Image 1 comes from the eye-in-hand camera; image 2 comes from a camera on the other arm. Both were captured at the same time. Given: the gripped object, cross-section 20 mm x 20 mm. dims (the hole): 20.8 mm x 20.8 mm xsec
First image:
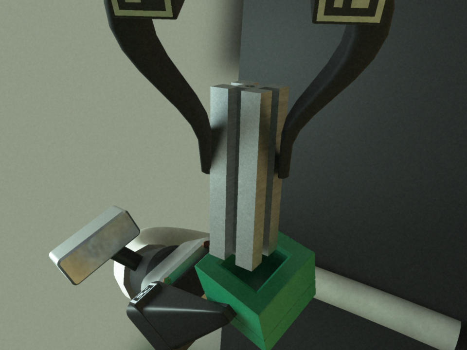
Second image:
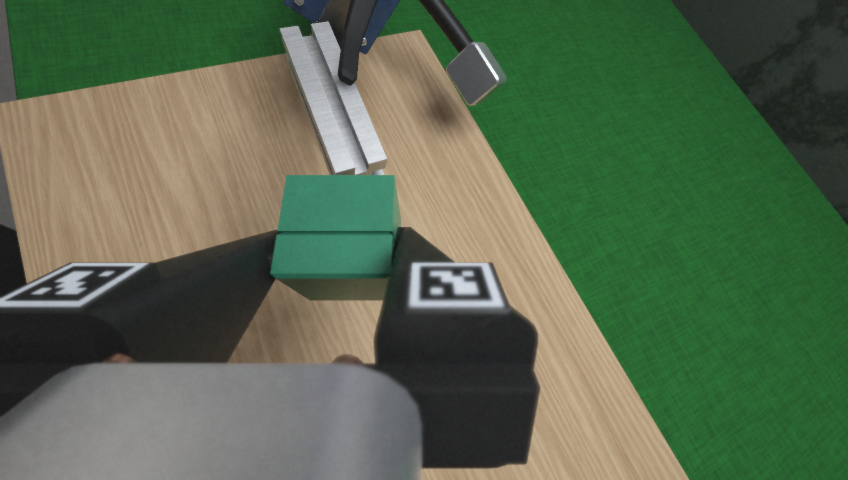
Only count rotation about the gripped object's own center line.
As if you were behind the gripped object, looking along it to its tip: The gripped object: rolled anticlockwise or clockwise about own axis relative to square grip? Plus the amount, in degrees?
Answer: 28 degrees clockwise

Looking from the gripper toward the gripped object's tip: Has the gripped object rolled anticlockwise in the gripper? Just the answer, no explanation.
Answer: No

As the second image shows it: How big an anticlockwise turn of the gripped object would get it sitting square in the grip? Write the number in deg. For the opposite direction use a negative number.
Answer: -28

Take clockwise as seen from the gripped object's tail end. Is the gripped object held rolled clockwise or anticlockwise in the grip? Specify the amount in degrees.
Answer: 28 degrees clockwise
